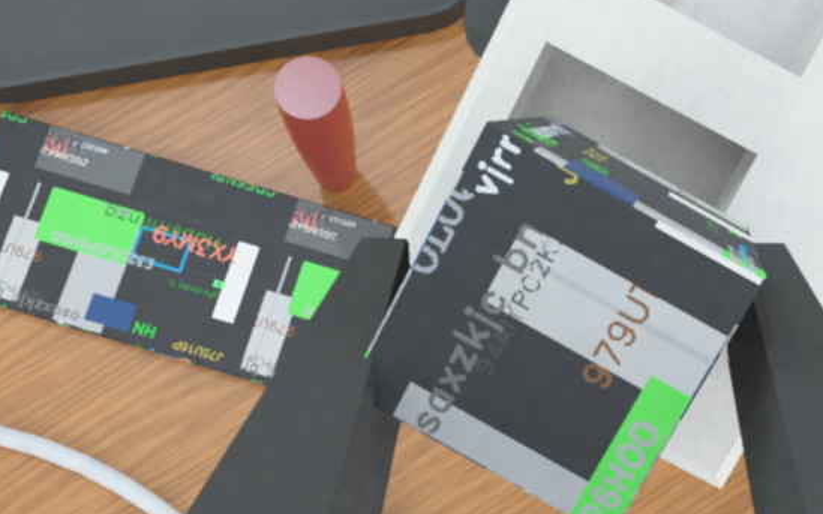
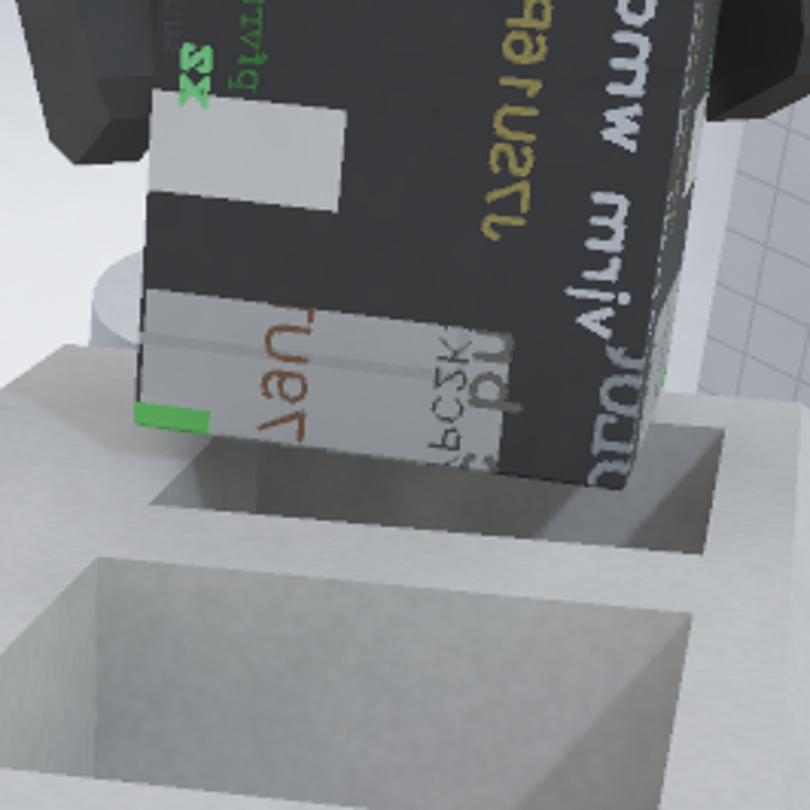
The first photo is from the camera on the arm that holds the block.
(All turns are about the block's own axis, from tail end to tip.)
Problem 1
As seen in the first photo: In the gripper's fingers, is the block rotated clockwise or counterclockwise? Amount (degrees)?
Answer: clockwise, 28°
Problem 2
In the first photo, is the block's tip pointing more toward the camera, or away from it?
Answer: away
